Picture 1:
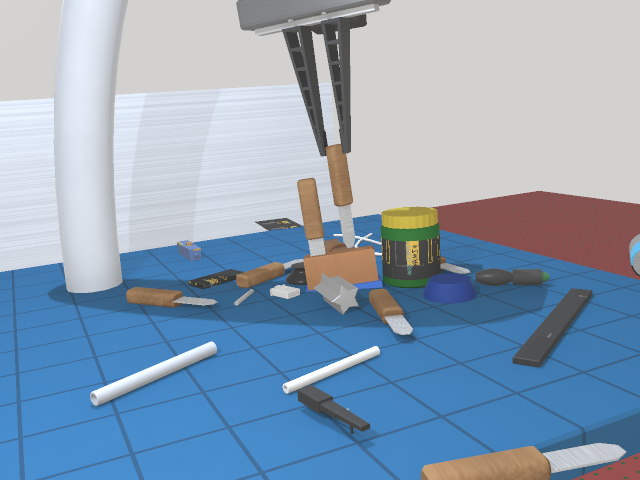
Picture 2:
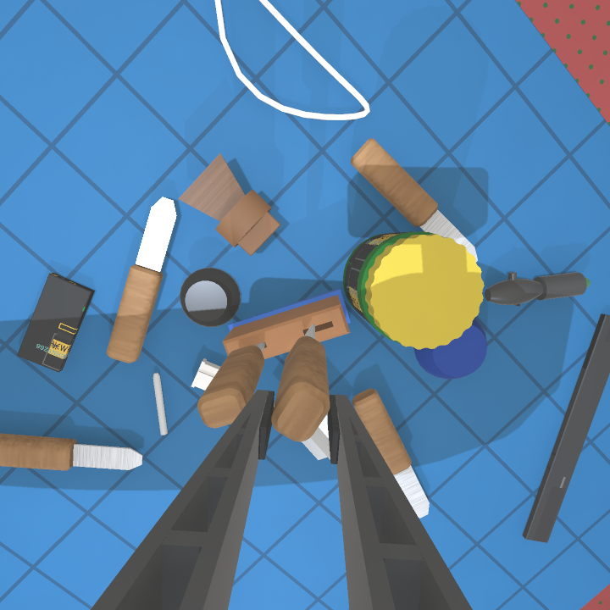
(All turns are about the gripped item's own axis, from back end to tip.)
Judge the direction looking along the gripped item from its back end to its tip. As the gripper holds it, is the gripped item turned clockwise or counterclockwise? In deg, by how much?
clockwise, 28.5°
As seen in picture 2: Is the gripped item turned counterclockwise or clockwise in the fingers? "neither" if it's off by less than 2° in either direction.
clockwise
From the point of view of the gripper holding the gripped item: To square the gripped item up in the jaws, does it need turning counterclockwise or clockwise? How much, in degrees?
counterclockwise, 28.5°
